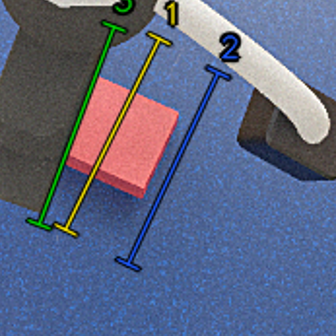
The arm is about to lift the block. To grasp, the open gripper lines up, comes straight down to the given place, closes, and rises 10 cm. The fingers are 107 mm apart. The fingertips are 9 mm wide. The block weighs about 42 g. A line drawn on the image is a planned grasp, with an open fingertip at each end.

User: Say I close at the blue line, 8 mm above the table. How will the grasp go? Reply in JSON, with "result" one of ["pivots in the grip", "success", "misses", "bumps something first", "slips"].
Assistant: {"result": "misses"}
